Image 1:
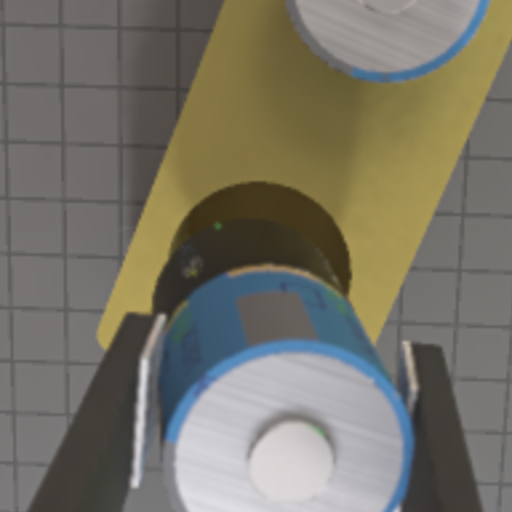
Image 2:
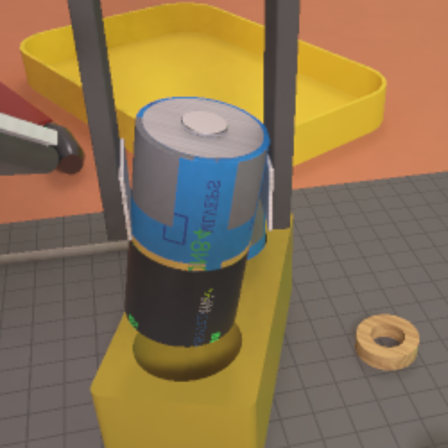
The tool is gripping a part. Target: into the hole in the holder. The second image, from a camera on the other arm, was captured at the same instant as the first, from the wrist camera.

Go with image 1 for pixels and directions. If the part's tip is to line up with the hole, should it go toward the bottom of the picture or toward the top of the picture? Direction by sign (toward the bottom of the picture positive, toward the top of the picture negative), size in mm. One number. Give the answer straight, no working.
-2.6
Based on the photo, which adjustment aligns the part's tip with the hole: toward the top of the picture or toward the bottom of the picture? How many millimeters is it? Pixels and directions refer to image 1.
Up, 2.6 mm
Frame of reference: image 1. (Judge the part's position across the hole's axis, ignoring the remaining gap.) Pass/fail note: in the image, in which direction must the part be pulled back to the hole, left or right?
Right
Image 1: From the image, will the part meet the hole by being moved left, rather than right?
No
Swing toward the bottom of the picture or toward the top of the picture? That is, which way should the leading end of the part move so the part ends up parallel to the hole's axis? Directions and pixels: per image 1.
Down
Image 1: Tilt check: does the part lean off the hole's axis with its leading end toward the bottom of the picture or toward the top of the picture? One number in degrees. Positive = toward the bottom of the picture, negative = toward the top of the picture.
-4
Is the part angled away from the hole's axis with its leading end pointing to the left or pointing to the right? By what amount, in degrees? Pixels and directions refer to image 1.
Left, 10 deg
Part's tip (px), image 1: [246, 309]
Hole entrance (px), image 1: [258, 273]
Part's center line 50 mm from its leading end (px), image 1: [280, 425]
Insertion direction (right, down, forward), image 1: [0.04, -0.25, 0.97]
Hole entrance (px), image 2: [188, 342]
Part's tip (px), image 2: [181, 308]
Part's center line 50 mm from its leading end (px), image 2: [199, 165]
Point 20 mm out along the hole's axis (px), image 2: [182, 293]
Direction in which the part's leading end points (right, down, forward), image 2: [-0.21, 0.76, 0.61]
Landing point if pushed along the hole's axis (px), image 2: [185, 348]
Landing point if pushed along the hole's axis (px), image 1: [253, 286]
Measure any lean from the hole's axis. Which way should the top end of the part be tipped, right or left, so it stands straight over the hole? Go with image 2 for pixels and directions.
It should be tipped left.
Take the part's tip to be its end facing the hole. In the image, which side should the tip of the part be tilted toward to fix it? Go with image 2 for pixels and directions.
Right
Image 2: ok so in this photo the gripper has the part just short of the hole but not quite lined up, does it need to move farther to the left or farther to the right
farther to the right
